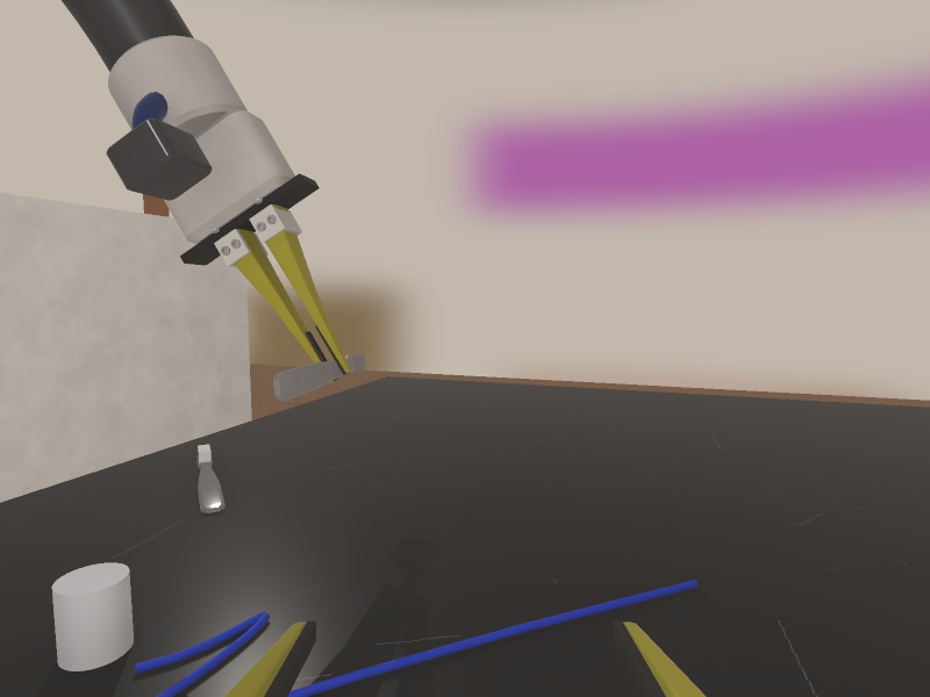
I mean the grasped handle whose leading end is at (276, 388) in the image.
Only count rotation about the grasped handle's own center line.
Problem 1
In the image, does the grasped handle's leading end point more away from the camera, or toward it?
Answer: Toward

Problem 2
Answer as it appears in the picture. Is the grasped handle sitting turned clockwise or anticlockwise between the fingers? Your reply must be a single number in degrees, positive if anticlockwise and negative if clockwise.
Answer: -23.6
